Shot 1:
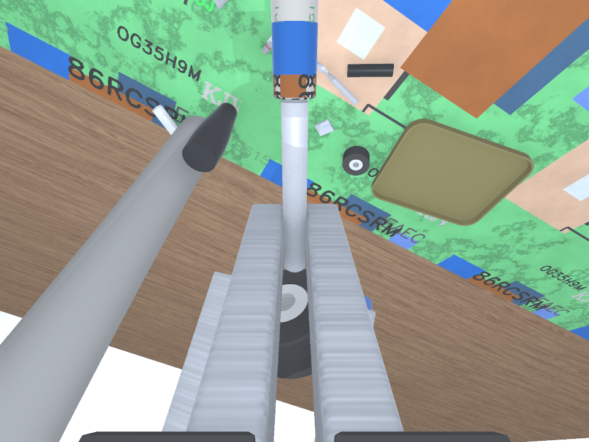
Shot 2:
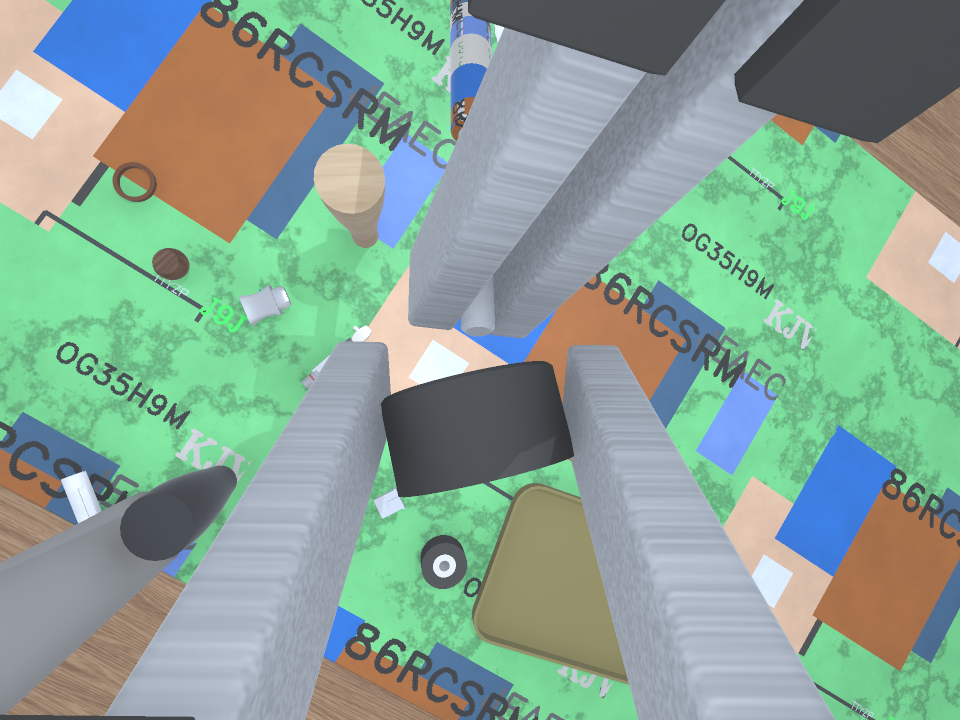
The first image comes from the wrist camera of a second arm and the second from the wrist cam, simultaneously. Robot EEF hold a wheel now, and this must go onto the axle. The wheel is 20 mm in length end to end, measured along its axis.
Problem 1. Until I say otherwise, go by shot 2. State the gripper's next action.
Swing the wheel's tail end 12° left and 11° to the near side, pivoting on its leading end. Shift the wheel 2.9 mm right and 3.9 mm to the far side. Then push it straight on.
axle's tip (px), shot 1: (294, 267)
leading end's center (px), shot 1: (284, 301)
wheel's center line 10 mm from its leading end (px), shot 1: (291, 319)
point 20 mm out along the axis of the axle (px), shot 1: (294, 310)
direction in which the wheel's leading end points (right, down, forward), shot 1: [-0.25, -0.81, -0.52]
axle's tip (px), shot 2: (478, 331)
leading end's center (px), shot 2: (466, 382)
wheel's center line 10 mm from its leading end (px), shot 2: (476, 428)
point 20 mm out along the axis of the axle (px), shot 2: (480, 416)
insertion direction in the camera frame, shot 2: [-0.03, -0.94, 0.35]
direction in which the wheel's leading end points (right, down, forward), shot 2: [-0.22, -0.96, 0.15]
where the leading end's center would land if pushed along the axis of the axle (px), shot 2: (465, 325)
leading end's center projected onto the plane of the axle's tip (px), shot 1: (283, 272)
